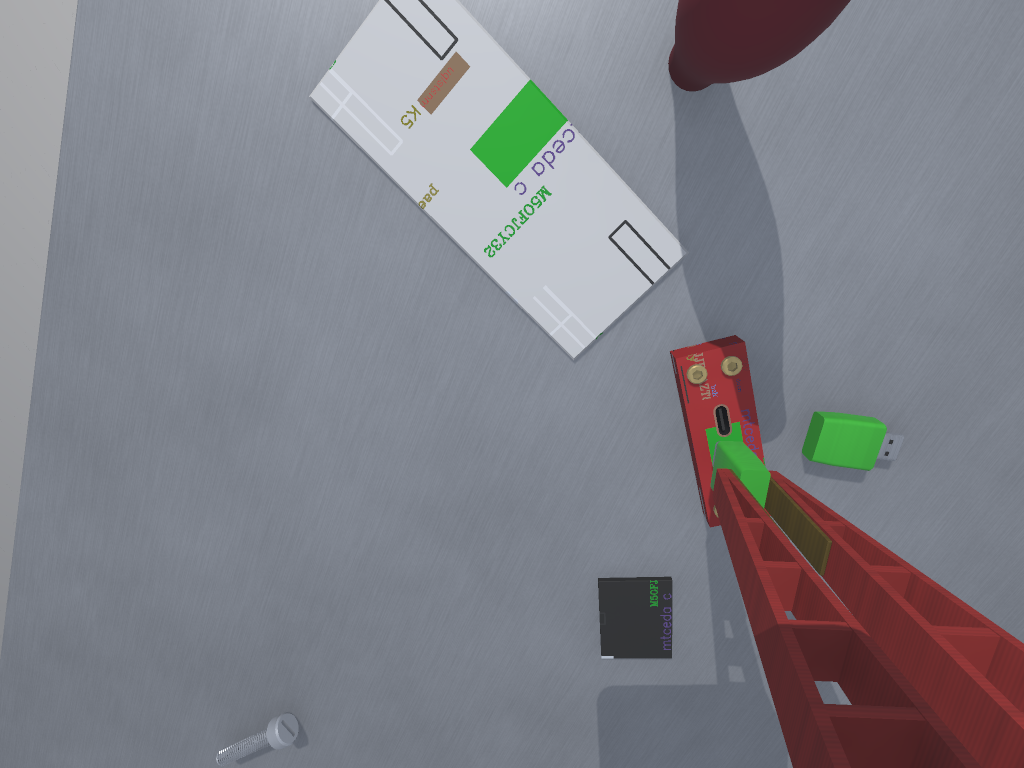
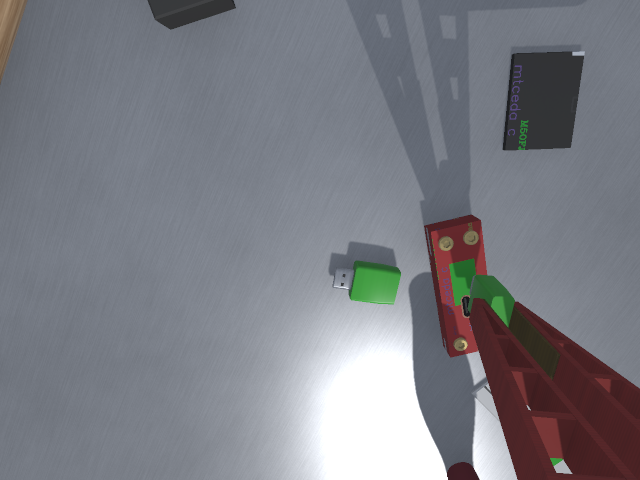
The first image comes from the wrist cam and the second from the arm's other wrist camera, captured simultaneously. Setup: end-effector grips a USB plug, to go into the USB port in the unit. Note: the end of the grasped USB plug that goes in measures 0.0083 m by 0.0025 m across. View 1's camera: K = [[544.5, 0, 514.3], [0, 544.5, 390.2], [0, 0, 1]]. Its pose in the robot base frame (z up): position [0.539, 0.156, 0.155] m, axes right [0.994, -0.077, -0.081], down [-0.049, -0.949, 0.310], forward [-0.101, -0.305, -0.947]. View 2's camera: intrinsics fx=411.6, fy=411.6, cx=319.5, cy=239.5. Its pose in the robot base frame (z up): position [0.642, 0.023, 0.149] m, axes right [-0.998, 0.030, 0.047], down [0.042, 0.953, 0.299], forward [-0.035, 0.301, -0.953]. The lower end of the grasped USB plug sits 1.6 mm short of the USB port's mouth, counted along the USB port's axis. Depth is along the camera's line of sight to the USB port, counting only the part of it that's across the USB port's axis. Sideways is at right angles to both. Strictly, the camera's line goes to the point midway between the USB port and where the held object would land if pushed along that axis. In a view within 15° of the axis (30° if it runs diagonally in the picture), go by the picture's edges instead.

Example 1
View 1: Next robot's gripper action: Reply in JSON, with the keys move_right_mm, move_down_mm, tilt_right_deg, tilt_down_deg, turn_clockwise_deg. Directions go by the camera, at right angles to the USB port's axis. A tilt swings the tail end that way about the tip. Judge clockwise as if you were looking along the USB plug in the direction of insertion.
{"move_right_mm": 0.6, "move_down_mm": -9.6, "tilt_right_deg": -4, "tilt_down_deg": 0, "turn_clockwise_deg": -18}
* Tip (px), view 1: [717, 454]
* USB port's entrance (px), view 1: [722, 420]
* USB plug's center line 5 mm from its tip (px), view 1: [724, 461]
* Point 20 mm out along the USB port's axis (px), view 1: [745, 450]
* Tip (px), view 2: [474, 285]
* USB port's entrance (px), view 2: [466, 306]
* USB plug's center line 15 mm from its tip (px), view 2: [489, 303]
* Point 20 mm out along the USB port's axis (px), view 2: [489, 333]
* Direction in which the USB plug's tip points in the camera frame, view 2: [0.02, -0.30, 0.95]
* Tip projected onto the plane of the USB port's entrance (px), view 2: [472, 283]
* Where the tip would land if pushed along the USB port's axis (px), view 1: [716, 452]
